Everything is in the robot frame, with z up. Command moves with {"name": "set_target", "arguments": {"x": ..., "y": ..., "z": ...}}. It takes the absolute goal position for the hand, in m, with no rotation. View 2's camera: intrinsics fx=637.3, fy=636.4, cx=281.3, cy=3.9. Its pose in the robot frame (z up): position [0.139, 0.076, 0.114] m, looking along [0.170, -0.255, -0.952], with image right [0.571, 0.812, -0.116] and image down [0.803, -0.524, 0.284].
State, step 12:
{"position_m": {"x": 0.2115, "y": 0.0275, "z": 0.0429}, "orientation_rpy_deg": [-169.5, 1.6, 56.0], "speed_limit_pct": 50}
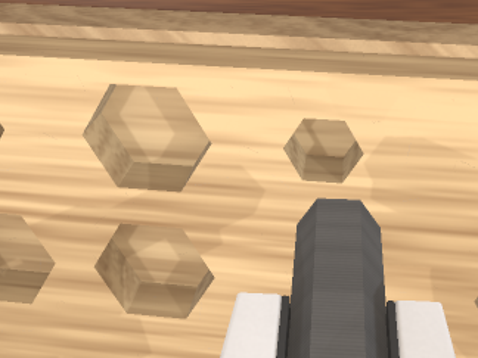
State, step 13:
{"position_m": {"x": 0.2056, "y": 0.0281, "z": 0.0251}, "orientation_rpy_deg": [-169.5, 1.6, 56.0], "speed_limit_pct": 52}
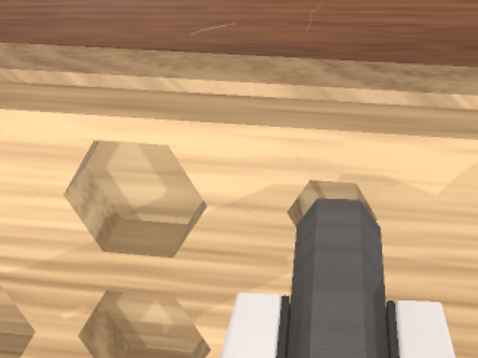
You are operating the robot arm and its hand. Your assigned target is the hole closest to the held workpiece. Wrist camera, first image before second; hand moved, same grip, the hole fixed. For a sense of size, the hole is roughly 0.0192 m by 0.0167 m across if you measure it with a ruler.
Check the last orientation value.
[-169.5, 1.6, 56.0]
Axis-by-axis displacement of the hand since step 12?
{"x": -0.0059, "y": 0.0006, "z": -0.0178}
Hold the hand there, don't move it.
{"name": "set_target", "arguments": {"x": 0.2056, "y": 0.0281, "z": 0.0251}}
